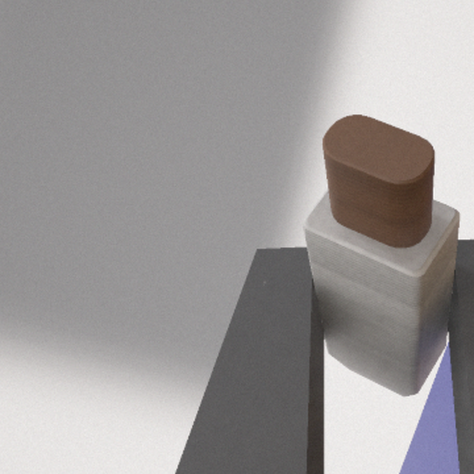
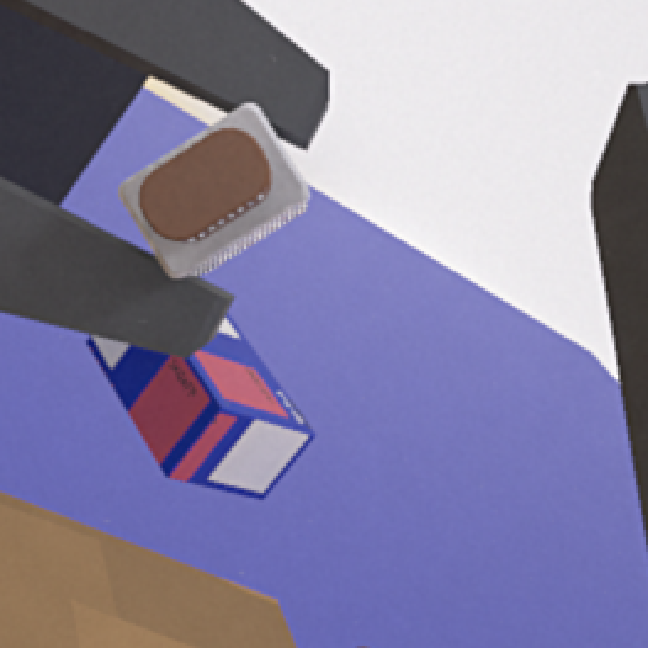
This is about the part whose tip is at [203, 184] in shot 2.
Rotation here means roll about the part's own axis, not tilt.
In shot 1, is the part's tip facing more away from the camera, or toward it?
Toward
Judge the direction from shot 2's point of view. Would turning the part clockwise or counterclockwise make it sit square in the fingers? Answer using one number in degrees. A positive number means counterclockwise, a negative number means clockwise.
31
